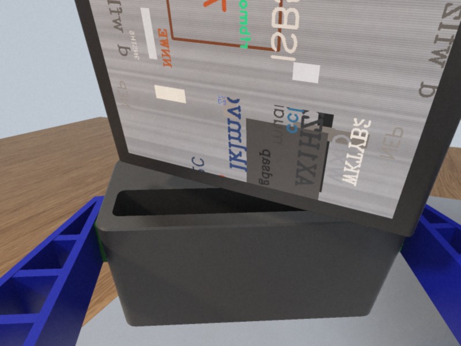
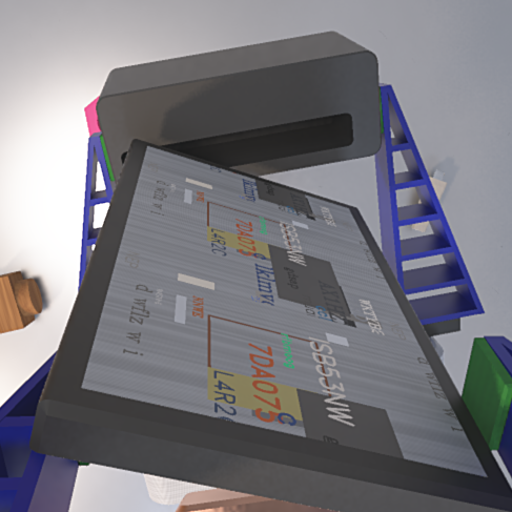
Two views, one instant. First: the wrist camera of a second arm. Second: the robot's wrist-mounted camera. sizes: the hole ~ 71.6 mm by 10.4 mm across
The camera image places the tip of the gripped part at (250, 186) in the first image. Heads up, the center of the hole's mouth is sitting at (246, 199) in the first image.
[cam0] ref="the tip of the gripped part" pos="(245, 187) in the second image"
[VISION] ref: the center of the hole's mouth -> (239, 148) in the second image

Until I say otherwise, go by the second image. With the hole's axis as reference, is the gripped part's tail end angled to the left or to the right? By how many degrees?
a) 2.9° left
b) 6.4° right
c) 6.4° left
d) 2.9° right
a
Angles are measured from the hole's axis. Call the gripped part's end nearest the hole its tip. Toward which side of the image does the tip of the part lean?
Right
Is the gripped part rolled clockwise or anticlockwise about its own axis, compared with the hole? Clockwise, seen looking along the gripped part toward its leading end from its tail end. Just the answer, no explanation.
Clockwise
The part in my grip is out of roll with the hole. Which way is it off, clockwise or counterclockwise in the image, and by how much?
Clockwise, by 27.1°.
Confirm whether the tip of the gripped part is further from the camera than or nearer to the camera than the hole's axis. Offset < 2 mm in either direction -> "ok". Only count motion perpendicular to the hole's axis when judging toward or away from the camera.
Further
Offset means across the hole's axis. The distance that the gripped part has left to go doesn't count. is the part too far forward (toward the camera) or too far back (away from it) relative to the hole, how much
too far back, 8.1 mm
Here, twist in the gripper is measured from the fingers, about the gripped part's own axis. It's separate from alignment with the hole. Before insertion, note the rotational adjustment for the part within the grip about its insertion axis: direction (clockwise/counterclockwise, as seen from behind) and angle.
Counterclockwise, 18.1°
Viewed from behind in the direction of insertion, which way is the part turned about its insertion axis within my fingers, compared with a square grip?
Clockwise
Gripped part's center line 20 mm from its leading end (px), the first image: (250, 110)
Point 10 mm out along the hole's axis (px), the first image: (248, 170)
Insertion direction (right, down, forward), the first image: [-0.02, 0.79, 0.62]
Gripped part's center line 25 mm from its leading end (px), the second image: (250, 219)
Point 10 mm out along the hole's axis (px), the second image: (242, 158)
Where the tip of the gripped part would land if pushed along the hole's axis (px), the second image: (241, 174)
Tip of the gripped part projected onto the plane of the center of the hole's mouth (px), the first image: (248, 220)
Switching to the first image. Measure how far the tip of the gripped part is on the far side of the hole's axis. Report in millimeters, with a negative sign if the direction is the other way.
-8.2
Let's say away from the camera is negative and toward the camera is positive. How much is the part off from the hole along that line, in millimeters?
+8.2 mm
